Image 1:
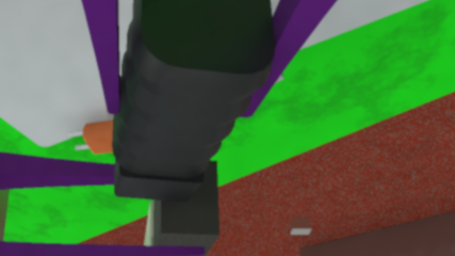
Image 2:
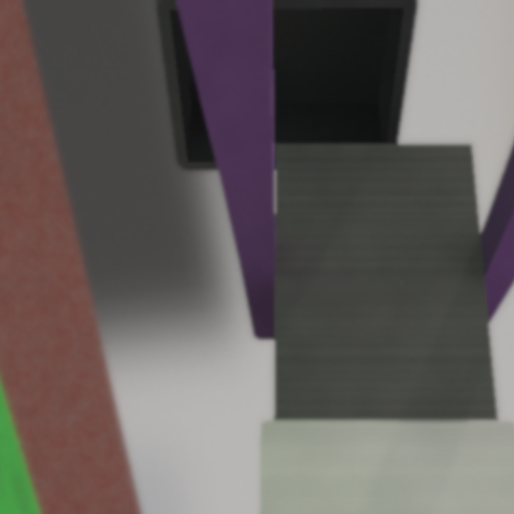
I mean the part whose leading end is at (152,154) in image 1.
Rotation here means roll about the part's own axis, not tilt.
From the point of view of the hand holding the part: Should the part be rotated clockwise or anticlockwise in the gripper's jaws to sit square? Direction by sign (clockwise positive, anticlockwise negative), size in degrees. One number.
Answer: 0
